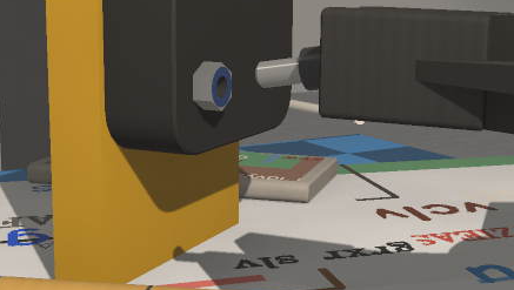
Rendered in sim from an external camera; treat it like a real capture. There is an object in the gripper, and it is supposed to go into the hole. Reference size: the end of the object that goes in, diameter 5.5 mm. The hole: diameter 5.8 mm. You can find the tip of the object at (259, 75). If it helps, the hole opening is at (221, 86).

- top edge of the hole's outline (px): (222, 75)
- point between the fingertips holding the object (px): (346, 58)
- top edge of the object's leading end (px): (258, 66)
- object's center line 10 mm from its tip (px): (303, 69)
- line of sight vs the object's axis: 63°
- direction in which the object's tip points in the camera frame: [-0.95, 0.09, 0.30]
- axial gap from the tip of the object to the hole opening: 27 mm
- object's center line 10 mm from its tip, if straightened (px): (303, 78)
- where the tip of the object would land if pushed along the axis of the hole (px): (146, 67)
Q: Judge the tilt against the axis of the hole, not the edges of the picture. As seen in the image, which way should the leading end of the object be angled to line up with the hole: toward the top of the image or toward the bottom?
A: top
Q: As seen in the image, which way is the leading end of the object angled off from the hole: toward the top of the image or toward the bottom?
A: bottom
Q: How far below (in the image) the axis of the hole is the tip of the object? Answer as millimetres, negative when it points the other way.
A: -3
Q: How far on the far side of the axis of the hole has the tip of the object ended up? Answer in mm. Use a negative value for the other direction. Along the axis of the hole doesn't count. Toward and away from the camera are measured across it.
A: -35
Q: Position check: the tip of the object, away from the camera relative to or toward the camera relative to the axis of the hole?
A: toward
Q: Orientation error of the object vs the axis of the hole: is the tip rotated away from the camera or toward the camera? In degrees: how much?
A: away, 1°
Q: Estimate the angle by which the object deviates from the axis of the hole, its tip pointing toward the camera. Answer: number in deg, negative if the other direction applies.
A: -1
